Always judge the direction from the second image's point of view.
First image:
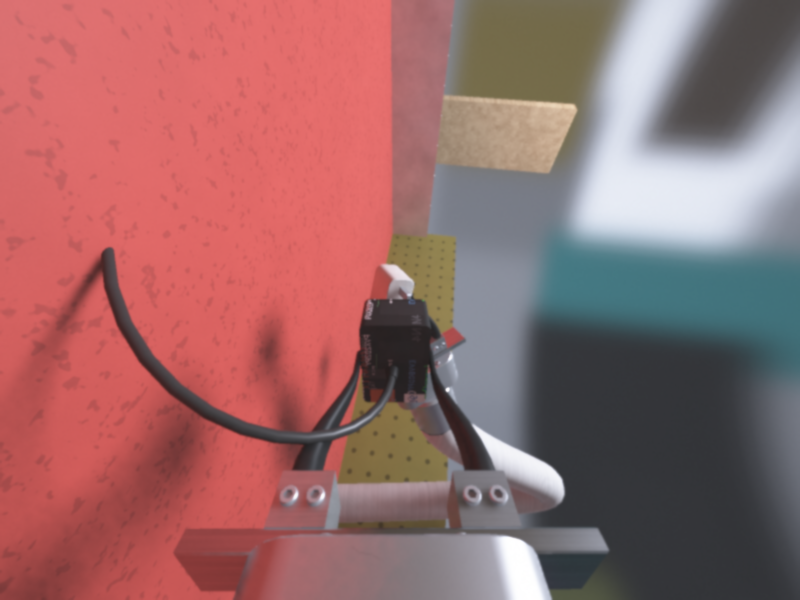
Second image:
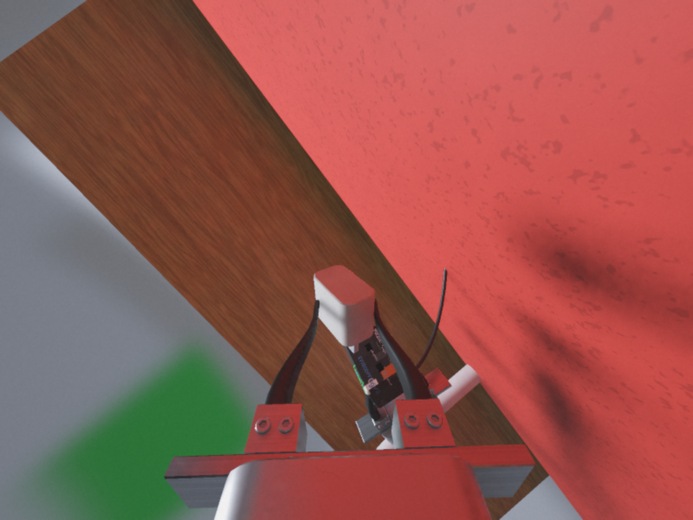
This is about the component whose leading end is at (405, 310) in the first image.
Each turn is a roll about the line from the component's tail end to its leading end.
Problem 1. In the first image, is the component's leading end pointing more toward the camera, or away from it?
Toward
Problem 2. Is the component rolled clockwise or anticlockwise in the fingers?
Anticlockwise
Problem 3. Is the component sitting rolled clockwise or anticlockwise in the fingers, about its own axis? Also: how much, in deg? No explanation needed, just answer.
32.0 degrees anticlockwise
